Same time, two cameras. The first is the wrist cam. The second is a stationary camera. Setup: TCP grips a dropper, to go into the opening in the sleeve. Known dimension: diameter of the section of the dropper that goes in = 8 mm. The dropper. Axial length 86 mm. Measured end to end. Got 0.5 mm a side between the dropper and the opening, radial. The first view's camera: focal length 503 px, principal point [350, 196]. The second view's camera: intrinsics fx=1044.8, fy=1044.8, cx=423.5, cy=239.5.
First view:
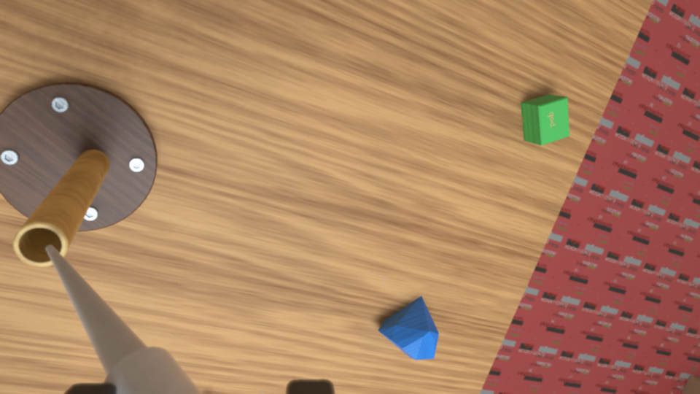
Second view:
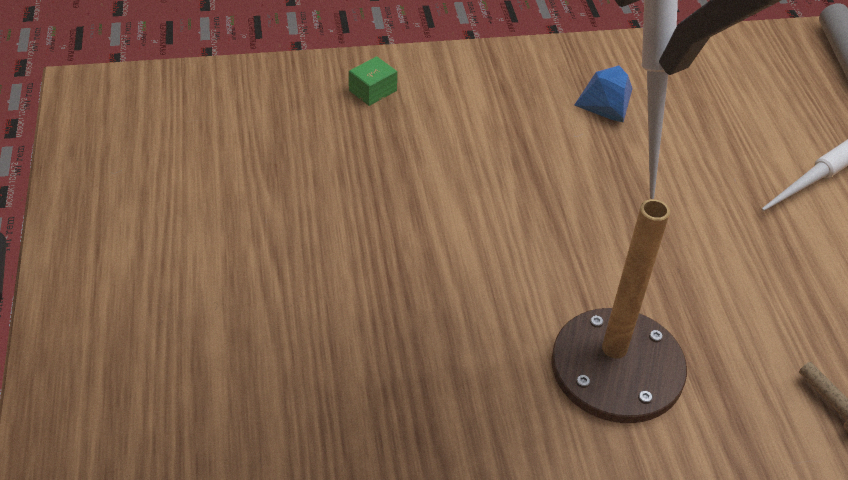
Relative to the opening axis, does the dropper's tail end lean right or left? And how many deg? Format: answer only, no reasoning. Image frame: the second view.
12° left
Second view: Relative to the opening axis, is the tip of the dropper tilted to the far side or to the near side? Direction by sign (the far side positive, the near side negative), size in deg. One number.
-23
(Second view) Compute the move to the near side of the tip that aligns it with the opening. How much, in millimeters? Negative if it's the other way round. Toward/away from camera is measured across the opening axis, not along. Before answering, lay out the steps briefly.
The second view: tip at [652, 198], opening at [655, 209]
The first view: tip at [49, 247], opening at [40, 245]
Let g be the gap along the axis, d the offset away from the second view's camera, and s the offset to the right in the second view
s ≈ -2.4 mm
In the second view it looks 3.7 mm out along the axis: 0.72 g + 0.69 d = 3.7
In the first view it looks 1.9 mm across the axis (right is positive): 0.97 d - 0.22 s = 1.9
Solving: g = 3.8 mm, d = 1.4 mm
=> 1.4
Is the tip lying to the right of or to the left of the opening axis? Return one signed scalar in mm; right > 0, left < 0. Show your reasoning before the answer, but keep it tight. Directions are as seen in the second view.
Tip at [652, 198], opening at [655, 209]
Gap along the axis ≈ 3.7 mm
Pushed straight in, it lands at [650, 205]
Its miss has a component of 6.3 px left
Scale that way ≈ 2.65 px/mm
Offset = 6.3 / 2.65 = 2.4 mm
=> -2.4
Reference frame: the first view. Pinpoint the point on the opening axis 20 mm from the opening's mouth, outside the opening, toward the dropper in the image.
[16, 281]
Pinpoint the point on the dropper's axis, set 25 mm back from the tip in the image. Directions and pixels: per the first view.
[86, 300]
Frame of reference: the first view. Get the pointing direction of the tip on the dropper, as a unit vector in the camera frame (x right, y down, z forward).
[-0.68, -0.35, 0.65]
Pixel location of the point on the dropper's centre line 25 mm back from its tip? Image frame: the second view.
[654, 135]
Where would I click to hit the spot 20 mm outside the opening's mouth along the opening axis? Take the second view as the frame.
[666, 171]
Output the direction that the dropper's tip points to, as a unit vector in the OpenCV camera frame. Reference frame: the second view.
[0.04, 0.93, 0.37]
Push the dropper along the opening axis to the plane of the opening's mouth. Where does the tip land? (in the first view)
[53, 242]
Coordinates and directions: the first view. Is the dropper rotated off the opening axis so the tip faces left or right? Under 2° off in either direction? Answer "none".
left
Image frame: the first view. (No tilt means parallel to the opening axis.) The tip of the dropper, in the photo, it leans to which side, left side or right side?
left
